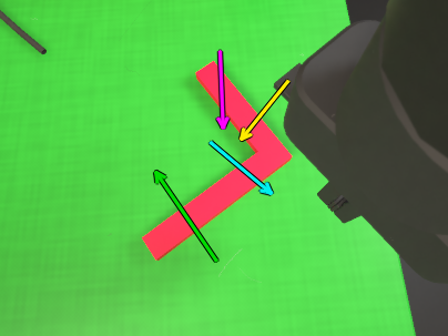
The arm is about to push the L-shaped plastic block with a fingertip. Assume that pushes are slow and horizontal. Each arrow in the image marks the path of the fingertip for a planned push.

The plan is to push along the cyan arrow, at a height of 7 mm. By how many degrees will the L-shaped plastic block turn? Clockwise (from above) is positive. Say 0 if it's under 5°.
0
